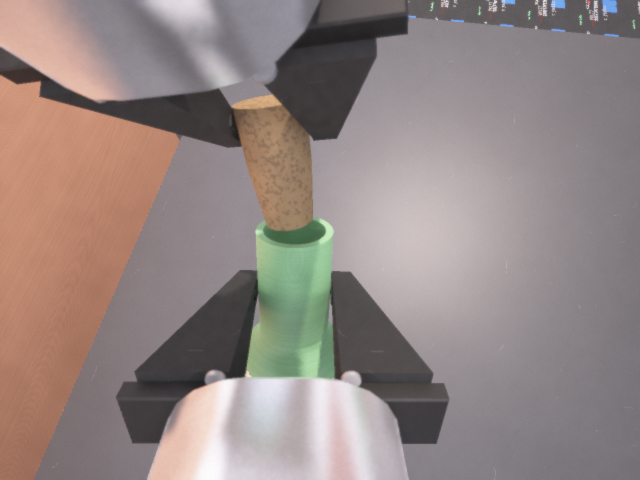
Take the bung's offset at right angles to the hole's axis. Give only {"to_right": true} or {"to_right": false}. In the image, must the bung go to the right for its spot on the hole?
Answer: {"to_right": true}
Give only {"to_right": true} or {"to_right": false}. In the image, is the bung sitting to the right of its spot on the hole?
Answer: {"to_right": false}
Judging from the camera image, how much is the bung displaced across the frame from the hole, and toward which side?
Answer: 1.9 mm toward the left
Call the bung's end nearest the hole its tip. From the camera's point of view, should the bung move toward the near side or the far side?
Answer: Toward the near side.
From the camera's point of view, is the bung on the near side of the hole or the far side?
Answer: The far side.
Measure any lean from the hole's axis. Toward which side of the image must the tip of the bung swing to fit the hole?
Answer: Left
